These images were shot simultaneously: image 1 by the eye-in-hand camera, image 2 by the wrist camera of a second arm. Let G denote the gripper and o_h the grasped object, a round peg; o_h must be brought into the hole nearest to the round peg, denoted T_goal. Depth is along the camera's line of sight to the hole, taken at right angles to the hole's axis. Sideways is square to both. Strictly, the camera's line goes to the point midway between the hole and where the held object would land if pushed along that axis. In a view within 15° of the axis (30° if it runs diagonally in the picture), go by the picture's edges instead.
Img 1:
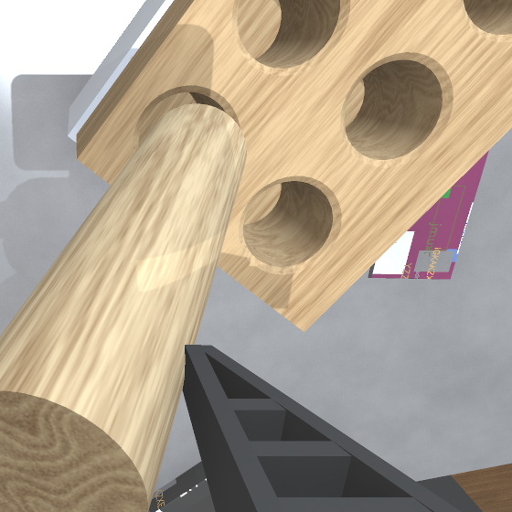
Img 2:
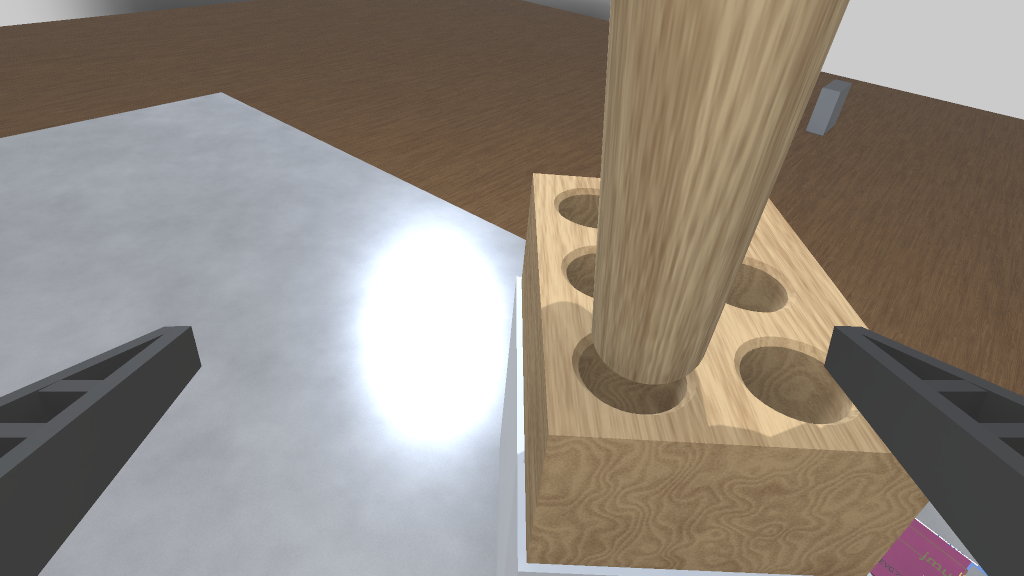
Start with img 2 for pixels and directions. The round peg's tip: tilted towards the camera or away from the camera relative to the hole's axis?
away
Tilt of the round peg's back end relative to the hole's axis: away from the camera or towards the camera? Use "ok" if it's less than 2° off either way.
towards
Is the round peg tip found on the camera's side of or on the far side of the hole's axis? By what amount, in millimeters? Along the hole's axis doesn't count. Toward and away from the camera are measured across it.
camera's side, 0.6 mm
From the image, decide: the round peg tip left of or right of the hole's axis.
right
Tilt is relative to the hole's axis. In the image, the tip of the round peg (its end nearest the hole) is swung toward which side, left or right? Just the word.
right
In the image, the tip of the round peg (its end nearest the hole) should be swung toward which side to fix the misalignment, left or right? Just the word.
left
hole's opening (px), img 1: (186, 142)
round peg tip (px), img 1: (195, 154)
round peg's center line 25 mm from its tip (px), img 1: (178, 188)
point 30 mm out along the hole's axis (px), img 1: (207, 160)
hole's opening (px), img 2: (633, 367)
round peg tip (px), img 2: (648, 332)
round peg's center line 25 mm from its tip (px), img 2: (661, 274)
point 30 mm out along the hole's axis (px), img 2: (659, 274)
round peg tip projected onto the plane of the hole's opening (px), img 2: (638, 370)
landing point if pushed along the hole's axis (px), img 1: (186, 147)
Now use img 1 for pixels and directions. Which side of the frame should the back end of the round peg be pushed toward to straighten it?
Right
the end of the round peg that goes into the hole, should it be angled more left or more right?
left
